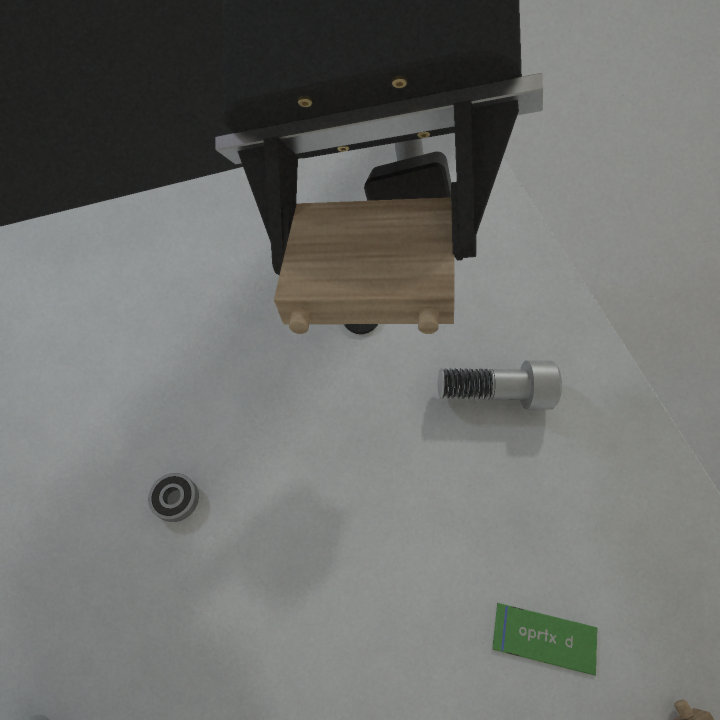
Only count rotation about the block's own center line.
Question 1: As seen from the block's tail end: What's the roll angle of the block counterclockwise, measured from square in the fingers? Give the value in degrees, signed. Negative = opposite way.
9
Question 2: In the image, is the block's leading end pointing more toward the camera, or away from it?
toward
